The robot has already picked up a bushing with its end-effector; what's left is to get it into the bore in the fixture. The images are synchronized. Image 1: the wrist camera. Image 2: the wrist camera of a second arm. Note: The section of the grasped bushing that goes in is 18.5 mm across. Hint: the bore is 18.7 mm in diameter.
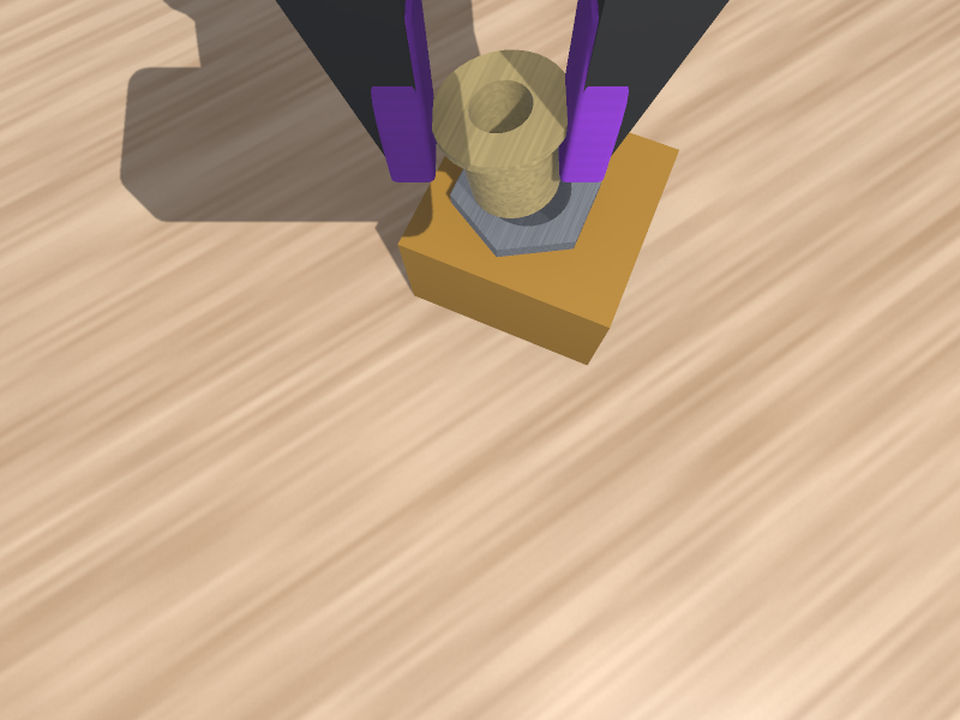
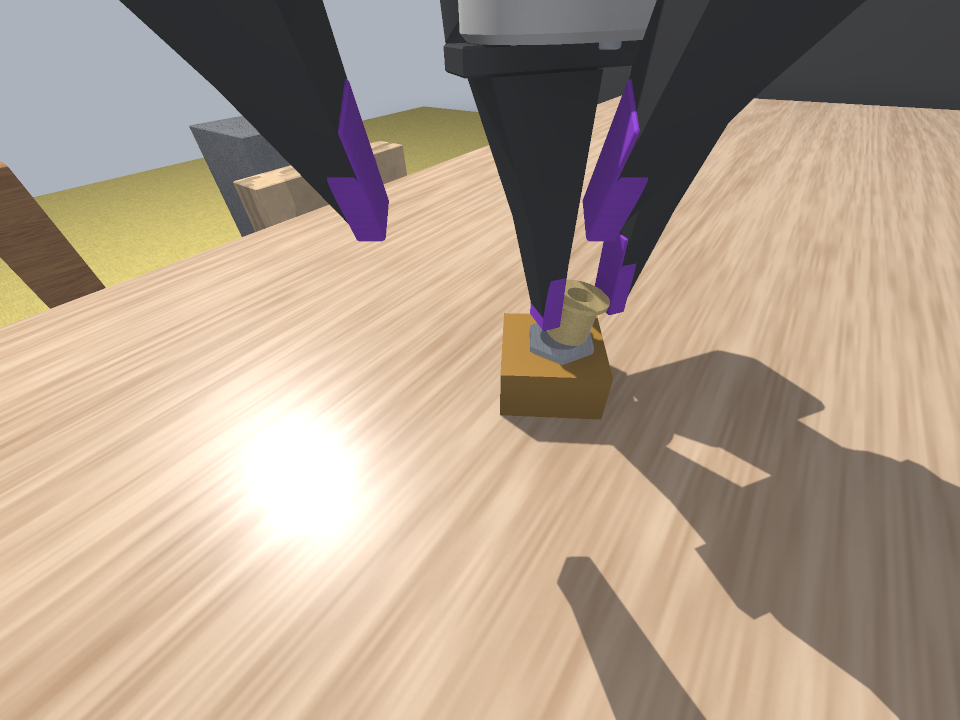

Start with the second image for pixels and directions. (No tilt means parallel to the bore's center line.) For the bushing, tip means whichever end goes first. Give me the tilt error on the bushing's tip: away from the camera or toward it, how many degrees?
Toward the camera, 3.6°
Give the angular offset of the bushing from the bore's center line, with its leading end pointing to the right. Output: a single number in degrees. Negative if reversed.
-9.1
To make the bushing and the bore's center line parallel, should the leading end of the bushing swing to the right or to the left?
right
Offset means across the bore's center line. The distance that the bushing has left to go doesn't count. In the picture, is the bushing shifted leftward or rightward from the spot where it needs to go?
It's shifted rightward.
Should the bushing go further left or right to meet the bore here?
left
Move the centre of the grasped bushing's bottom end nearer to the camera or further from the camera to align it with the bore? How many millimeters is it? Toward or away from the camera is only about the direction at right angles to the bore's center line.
nearer, 1 mm
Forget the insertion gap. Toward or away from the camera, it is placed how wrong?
Too far away from the camera
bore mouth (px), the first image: [526, 186]
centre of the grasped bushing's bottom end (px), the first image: [514, 179]
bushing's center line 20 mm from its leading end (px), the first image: [500, 107]
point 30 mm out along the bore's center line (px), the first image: [539, 74]
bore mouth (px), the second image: [560, 336]
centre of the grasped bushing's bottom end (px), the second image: [566, 333]
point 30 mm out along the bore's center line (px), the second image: [569, 278]
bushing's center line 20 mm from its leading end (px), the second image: [580, 295]
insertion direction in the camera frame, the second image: [0.03, 0.74, 0.67]
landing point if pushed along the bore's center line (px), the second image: [566, 335]
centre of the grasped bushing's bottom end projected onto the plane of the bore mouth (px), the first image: [514, 184]
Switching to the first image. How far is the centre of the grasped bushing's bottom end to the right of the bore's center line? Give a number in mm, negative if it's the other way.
-3
